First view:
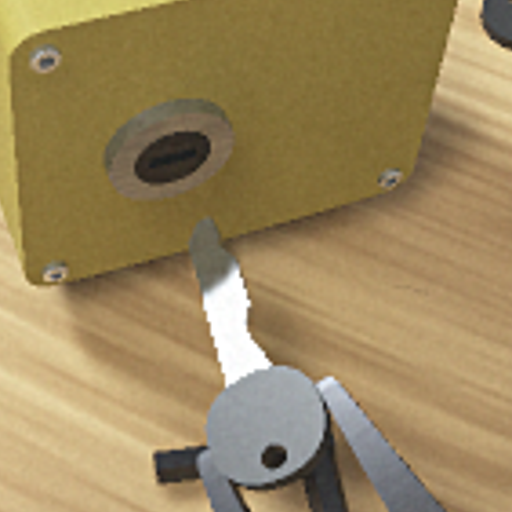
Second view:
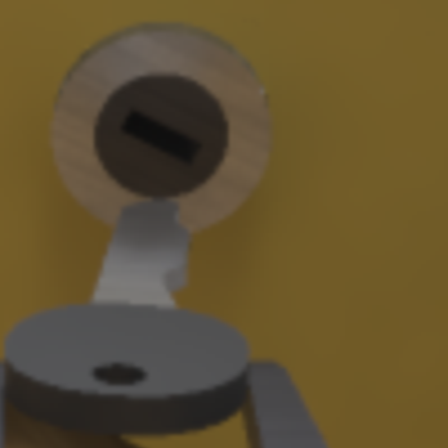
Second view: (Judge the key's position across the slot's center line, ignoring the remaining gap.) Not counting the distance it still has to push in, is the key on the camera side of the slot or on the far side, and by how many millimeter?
On the far side, 3 mm.
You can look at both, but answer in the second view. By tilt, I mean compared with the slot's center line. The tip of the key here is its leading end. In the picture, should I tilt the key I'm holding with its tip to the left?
Yes
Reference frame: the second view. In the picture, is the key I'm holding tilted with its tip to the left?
No
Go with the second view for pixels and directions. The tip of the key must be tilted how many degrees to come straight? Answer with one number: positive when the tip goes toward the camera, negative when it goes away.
+6°
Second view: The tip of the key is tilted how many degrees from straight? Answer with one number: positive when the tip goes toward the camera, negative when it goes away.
-6°
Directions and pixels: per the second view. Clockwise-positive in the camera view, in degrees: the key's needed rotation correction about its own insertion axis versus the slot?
26°
